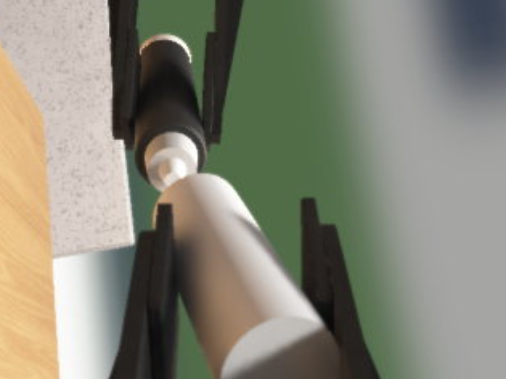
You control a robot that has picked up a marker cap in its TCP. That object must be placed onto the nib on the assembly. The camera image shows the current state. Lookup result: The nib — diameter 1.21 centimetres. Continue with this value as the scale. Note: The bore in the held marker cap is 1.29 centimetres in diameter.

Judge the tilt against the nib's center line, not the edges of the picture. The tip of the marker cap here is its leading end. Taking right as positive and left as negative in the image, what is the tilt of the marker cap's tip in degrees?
-9.4°
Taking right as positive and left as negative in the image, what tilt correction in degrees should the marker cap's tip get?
9.4°
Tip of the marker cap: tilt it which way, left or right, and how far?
9.4° to the right
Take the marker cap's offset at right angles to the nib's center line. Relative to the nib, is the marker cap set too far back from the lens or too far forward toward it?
Too far forward toward the lens, 3.7 mm.
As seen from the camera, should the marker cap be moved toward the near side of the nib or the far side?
far
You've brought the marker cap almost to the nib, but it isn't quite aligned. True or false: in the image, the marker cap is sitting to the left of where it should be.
False
